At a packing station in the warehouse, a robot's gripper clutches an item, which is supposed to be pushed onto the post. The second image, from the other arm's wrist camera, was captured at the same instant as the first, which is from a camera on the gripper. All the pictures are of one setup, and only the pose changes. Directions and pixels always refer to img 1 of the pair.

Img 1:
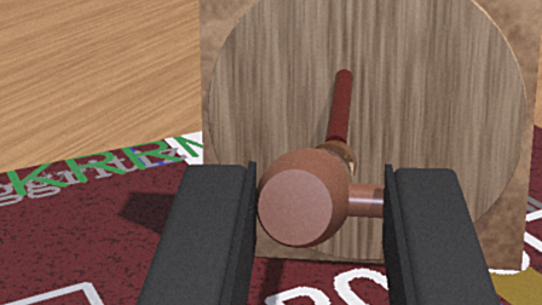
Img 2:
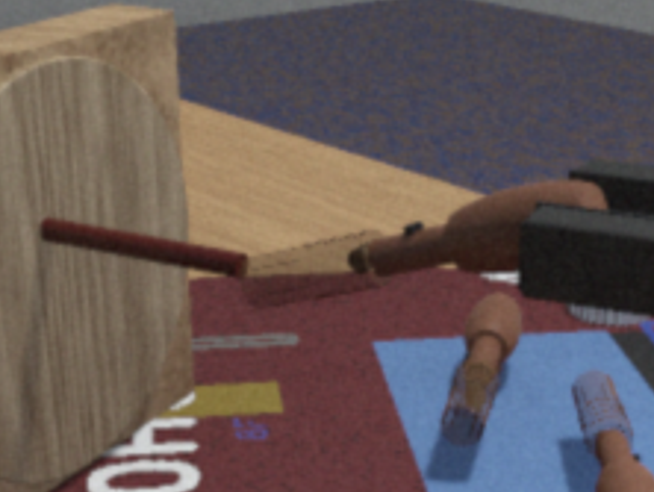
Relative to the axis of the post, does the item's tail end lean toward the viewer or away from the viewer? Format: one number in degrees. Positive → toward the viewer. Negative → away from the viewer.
19.9
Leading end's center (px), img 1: x=334, y=163

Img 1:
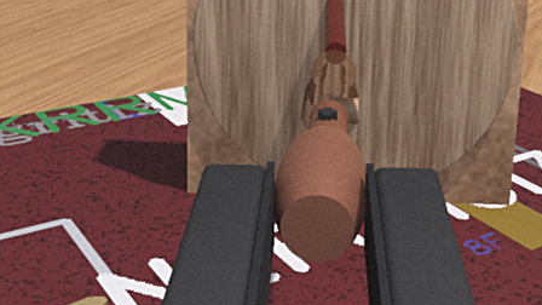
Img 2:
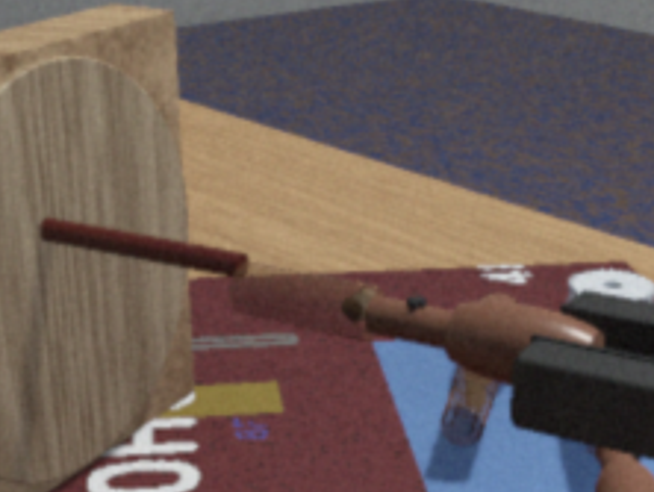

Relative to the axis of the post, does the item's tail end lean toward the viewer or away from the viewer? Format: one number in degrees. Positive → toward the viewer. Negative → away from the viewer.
0.0
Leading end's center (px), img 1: x=333, y=71

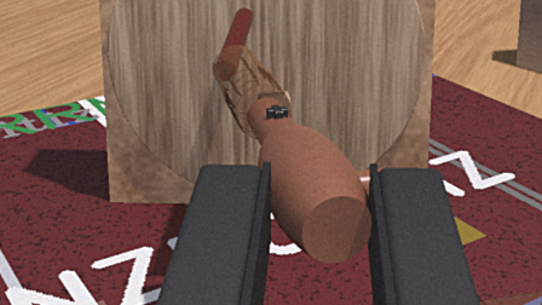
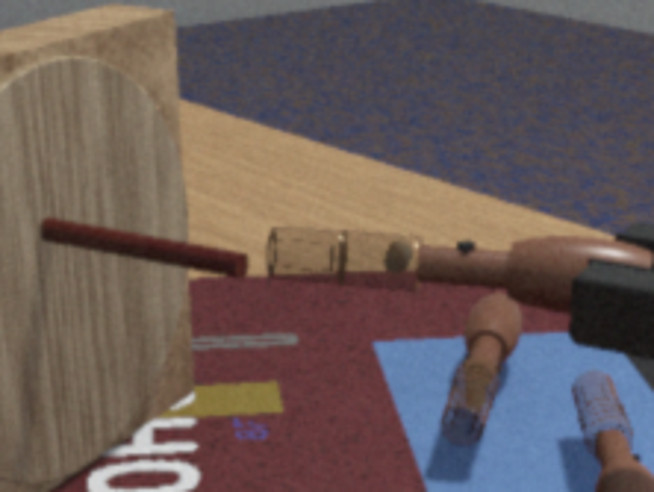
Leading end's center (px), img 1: x=234, y=66
